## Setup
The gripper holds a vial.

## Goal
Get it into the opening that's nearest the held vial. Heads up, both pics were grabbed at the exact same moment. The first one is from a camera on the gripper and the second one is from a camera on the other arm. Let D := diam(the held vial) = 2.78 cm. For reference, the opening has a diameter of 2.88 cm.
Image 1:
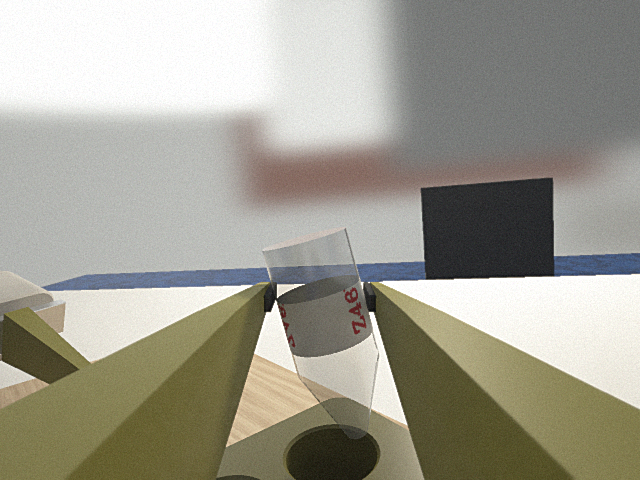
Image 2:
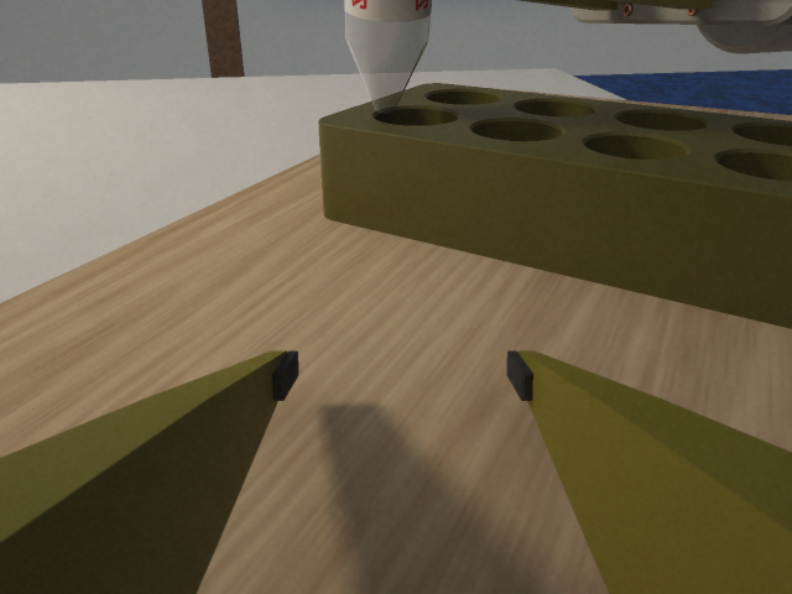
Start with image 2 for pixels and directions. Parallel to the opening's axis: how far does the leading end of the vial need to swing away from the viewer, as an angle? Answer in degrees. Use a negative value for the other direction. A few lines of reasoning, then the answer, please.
If it were straight, the vial would be seen about 78° from end-on
It's seen about 67° from end-on
Its tail end leans 78 - 67 = 11° toward the viewer, so its leading end points away from the viewer
=> -11
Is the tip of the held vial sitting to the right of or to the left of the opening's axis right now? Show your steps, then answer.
Leading end at (384, 109), opening at (416, 115)
Gap along the axis ≈ 0.8 mm
Pushed straight in, it lands at (384, 111)
Its miss has a component of 31.3 px to the left
Scale that way ≈ 2.85 px/mm
Offset = 31.3 / 2.85 = 11.0 mm
=> Left
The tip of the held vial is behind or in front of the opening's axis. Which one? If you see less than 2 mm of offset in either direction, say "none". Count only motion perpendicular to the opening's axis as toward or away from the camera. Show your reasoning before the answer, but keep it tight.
Image 2: leading end at (384, 109), opening at (416, 115)
Image 1: leading end at (357, 432), opening at (331, 452)
Let g be the gap along the axis, d the offset away from image 2's camera, and s the offset to the right in image 2
s ≈ -11.0 mm
In image 2 it looks 1.9 mm out along the axis: 0.97 g + 0.22 d + 0.01 s = 1.9
In image 1 it looks 9.3 mm across the axis (right is positive): 0.91 d - 0.41 s = 9.3
Solving: g = 0.9 mm, d = 5.3 mm
=> Behind
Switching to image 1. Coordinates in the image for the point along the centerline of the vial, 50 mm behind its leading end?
(318, 290)
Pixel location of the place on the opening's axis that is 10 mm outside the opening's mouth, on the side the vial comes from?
(328, 422)
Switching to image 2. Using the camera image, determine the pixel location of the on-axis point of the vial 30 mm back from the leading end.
(387, 21)
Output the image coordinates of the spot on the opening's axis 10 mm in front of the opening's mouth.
(416, 85)
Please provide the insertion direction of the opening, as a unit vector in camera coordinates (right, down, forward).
[0.00, 0.89, 0.46]
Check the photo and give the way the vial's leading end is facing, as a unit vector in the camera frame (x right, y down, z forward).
[-0.05, 0.79, 0.61]
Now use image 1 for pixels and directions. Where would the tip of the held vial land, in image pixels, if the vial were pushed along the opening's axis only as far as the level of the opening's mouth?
(357, 434)
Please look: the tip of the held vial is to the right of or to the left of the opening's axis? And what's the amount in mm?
Right, 9.0 mm
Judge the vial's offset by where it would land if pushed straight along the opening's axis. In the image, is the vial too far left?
No
